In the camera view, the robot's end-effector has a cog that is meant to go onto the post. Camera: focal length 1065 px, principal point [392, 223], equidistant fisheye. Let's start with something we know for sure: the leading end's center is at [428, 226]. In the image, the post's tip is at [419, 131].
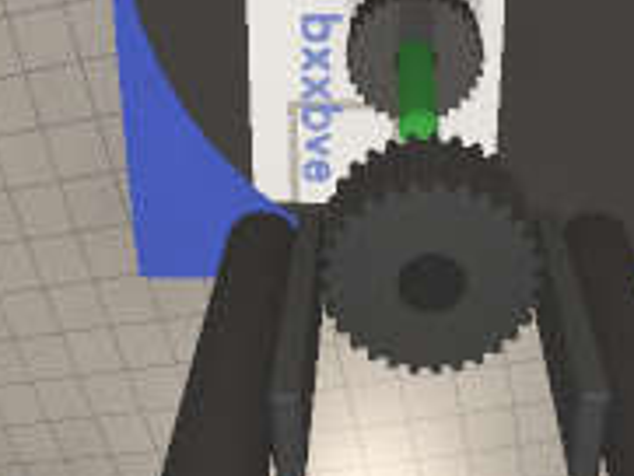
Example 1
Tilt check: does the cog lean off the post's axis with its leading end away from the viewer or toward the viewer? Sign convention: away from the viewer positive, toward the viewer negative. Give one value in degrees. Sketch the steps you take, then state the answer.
Leading end at [428, 226]
10 mm back along its center line: [431, 277]
If it were straight, that would be at [431, 277]
The difference has a component of 0.0 px away from the viewer
At about 9.04 px/mm, that's 0.0 / 9.04 = 0.0 mm
Its tail end leans asin(0.0 / 10) = 0° that way
So: 0
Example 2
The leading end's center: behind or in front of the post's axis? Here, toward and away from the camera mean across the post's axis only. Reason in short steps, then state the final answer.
Leading end at [428, 226], post at [419, 131]
Gap along the axis ≈ 29.7 mm
Pushed straight on, it lands at [421, 114]
Its miss has a component of 15.9 px toward the viewer
Scale that way ≈ 7.18 px/mm
Offset = 15.9 / 7.18 = 2.2 mm
So: In front
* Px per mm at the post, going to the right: 7.8
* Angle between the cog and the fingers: 1°
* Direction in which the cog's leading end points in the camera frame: [0.00, -0.48, 0.88]
